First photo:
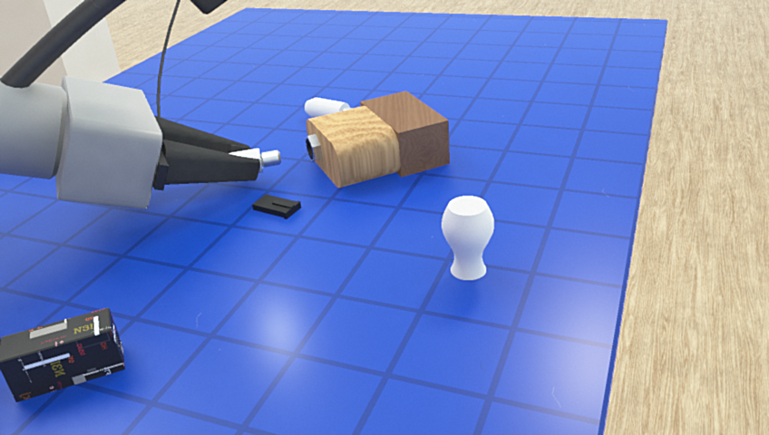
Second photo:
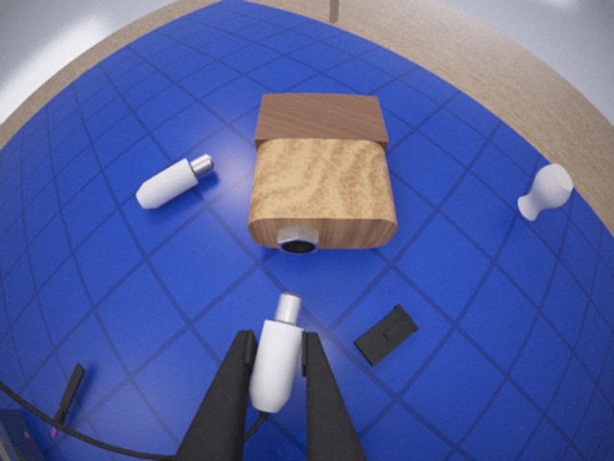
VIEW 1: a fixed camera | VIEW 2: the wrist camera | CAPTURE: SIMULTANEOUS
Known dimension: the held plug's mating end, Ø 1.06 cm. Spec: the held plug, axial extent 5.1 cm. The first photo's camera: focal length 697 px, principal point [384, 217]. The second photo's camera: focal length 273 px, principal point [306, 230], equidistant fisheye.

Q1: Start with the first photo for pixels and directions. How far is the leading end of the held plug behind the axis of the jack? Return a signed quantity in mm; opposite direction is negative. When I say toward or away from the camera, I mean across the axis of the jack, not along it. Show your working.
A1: The first photo: tip at [280, 157], jack at [309, 149]
The second photo: tip at [292, 294], jack at [298, 247]
Let g be the gap along the axis, d the offset away from the first photo's camera, and s the offset downward in the first photo
s ≈ 0.5 mm
In the first photo it looks 21.6 mm out along the axis: 0.97 g + 0.24 d = 21.6
In the second photo it looks -2.2 mm across the axis (right is positive): -0.89 d + 0.47 s = -2.2
Solving: g = 21.6 mm, d = 2.7 mm
Answer: 2.7
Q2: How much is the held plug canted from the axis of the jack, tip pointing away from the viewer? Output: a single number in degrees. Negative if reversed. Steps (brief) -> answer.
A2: If it were straight, the held plug would be seen about 79° from end-on
It's seen about 89° from end-on
Its tail end leans 89 - 79 = 10° away from the viewer, so its tip points toward the viewer
Answer: -10
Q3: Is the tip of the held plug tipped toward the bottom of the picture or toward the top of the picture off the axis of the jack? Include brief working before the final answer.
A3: Tip at [280, 157]
10 mm back along its center line: [266, 159]
If it were straight, that would be at [267, 160]
The difference has a component of 1.1 px toward the top of the picture
At about 1.41 px/mm, that's 1.1 / 1.41 = 0.8 mm
Its tail end leans asin(0.8 / 10) = 5° that way, so its tip points toward the bottom of the picture
Answer: Down
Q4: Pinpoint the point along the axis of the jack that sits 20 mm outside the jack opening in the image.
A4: [283, 155]
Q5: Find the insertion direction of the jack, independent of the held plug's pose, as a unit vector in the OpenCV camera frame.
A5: [0.91, -0.27, 0.31]
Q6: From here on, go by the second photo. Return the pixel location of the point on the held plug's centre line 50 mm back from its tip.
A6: [266, 405]
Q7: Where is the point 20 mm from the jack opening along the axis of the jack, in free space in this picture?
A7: [297, 290]
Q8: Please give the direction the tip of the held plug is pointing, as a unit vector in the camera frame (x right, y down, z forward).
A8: [0.21, -0.89, 0.41]
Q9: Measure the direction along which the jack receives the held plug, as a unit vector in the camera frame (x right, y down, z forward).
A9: [0.01, -0.91, 0.43]
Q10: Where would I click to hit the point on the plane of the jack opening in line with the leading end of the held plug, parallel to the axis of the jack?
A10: [293, 248]
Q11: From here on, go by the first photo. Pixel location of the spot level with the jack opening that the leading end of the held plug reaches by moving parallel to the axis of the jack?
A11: [308, 149]
